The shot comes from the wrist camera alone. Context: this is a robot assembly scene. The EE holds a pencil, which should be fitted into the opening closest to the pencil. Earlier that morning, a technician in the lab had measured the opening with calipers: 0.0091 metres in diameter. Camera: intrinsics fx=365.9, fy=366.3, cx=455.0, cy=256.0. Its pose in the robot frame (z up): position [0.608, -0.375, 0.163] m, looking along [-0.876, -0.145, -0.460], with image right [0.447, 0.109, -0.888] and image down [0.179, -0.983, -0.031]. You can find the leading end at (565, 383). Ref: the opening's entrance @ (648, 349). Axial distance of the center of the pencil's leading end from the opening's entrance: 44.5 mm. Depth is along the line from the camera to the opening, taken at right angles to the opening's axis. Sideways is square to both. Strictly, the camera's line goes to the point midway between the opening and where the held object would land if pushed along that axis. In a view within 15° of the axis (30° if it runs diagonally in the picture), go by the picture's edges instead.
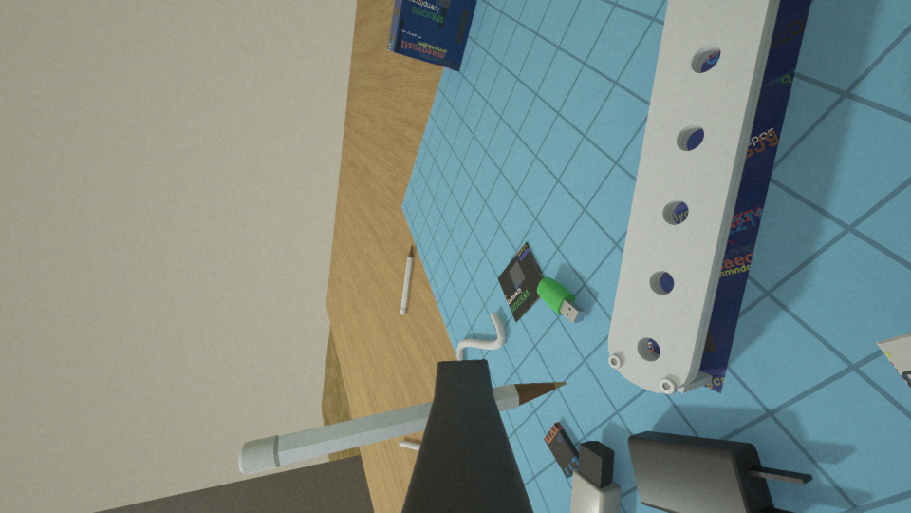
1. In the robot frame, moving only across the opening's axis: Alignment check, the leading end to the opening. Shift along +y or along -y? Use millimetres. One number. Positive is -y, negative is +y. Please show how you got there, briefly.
Move toward the bottom of the picture ≈ -4.4 mm, along [0.58, -0.82, -0.05]
Move to the far side ≈ -4.2 mm, along [-0.81, -0.58, 0.08]
y: -4.4 × -0.82 + -4.2 × -0.58 = 6.0 mm
So: -6.0
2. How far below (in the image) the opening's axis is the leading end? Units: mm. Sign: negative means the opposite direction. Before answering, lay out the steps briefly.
Leading end at (565, 383), opening at (648, 349)
Gap along the axis ≈ 44.5 mm
Pushed straight in, it lands at (643, 363)
Its miss has a component of 12.2 px toward the bottom of the picture
Scale that way ≈ 2.8 px/mm
Offset = 12.2 / 2.8 = 4.4 mm
So: +4.4
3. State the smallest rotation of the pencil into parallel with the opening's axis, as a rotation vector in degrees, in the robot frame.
[-11, 17, 1]
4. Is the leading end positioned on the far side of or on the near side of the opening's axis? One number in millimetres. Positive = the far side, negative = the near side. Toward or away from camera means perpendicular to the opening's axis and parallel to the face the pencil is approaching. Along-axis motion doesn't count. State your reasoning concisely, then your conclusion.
Leading end at (565, 383), opening at (648, 349)
Gap along the axis ≈ 44.5 mm
Pushed straight in, it lands at (643, 363)
Its miss has a component of 10.0 px to the far side
Scale that way ≈ 2.37 px/mm
Offset = 10.0 / 2.37 = 4.2 mm
So: +4.2
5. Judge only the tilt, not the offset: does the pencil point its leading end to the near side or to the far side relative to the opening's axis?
Near side
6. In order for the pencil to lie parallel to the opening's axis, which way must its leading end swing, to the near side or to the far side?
Far side
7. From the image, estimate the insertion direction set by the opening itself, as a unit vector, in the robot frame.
[-0.10, 0.00, -1.00]
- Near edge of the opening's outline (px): (659, 346)
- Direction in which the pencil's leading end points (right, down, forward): [0.96, -0.13, 0.24]
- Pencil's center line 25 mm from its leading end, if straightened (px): (506, 398)
